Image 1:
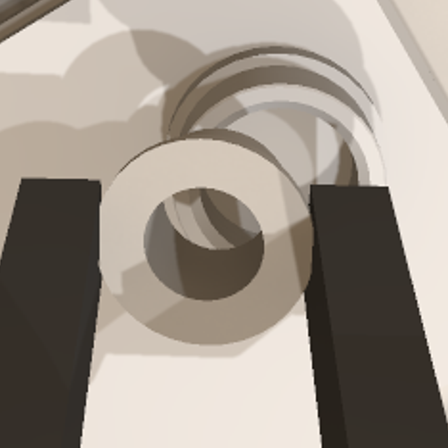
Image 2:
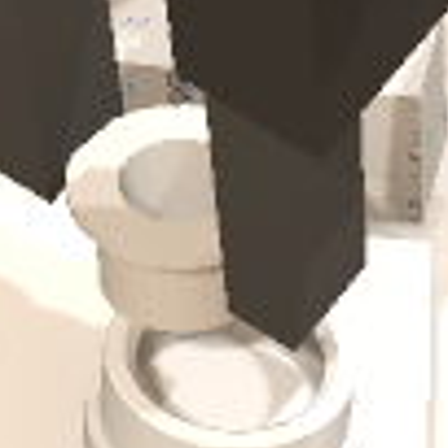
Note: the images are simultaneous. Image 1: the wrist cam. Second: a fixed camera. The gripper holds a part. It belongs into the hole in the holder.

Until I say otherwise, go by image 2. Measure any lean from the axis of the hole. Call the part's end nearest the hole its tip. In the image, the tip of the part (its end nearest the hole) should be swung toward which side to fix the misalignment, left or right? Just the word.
left
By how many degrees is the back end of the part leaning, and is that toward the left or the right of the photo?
5°, toward the left.
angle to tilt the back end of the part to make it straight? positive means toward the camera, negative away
+3°
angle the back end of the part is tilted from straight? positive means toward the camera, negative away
-3°
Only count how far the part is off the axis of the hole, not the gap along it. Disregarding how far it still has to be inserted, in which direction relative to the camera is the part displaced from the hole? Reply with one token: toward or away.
away
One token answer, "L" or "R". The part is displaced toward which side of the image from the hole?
L
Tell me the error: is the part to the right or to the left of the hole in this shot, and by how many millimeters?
To the left, 7.9 millimeters
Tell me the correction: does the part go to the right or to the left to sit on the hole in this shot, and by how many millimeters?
To the right, 7.9 millimeters
